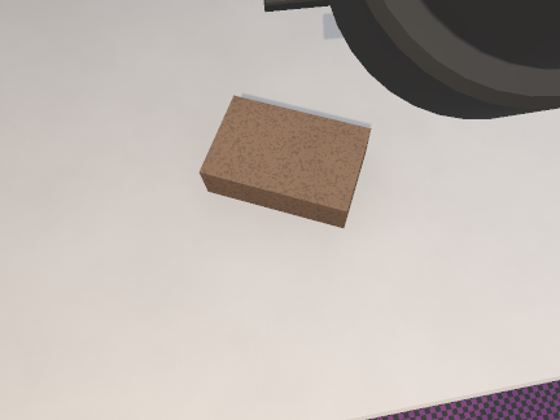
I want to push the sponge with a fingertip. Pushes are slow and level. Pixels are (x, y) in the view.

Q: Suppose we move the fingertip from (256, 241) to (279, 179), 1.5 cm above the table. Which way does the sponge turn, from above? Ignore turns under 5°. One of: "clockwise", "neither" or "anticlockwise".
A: neither
